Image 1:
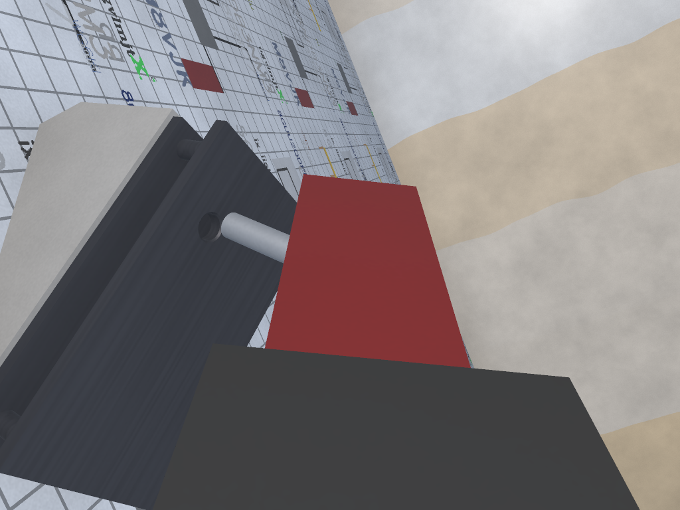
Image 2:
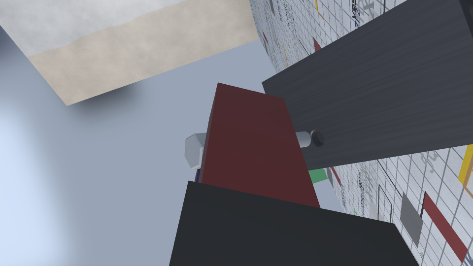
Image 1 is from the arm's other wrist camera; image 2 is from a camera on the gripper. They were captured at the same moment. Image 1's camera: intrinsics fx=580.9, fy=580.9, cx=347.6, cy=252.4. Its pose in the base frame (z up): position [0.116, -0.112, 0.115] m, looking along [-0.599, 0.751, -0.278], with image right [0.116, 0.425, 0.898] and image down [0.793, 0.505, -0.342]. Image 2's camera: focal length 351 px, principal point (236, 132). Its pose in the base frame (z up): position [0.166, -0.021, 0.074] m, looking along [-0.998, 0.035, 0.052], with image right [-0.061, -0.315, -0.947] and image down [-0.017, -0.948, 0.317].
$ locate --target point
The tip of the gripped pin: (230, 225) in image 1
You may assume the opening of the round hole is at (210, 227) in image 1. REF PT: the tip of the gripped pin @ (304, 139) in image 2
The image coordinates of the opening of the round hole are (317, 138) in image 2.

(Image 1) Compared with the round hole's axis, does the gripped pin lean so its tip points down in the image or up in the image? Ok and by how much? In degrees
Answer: Up, 8°
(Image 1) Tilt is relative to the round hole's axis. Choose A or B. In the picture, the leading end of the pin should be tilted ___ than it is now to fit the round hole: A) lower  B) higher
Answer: A
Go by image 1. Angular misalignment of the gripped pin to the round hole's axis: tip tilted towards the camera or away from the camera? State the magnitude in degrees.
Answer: Towards, 7°
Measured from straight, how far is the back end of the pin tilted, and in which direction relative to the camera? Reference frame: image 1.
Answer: 7°, away from the camera
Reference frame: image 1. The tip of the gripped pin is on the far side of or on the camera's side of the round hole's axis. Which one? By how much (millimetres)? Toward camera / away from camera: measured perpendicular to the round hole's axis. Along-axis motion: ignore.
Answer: Far side, 2.0 mm
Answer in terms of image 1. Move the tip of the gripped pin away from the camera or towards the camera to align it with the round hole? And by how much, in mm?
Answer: Towards, 2.0 mm
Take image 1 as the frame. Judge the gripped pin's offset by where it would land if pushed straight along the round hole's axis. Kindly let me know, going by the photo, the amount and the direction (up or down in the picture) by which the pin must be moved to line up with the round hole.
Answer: Down, 1.6 mm
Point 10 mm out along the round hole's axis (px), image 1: (240, 234)
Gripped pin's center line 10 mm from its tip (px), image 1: (263, 239)
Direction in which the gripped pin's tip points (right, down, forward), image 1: [-0.82, -0.34, 0.47]
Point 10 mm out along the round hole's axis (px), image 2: (298, 145)
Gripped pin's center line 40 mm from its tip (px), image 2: (218, 148)
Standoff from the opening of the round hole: 4.1 mm
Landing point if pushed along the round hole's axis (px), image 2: (312, 136)
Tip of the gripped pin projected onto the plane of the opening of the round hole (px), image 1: (218, 222)
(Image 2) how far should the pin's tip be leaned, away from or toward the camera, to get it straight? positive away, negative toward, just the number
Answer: -5°
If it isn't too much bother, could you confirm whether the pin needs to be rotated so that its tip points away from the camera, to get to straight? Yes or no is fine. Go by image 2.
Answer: No
